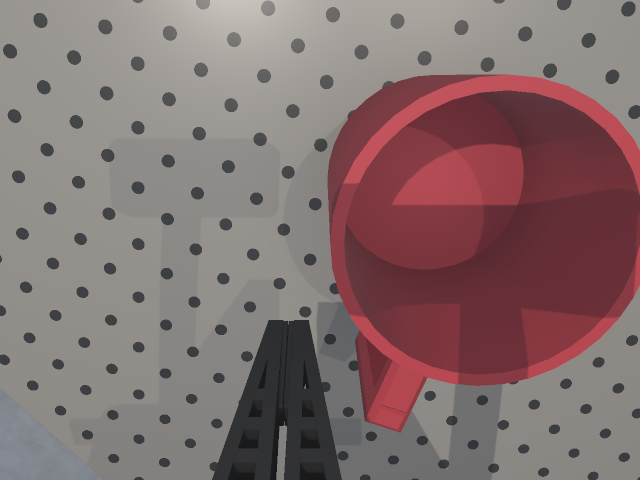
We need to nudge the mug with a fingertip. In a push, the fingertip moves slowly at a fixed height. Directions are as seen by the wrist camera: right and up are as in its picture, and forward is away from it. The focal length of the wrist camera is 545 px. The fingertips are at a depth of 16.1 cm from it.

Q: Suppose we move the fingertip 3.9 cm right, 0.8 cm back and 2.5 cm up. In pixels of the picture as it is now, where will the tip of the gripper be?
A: [424, 247]

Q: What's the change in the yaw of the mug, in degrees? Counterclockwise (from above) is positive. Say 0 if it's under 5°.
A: -10
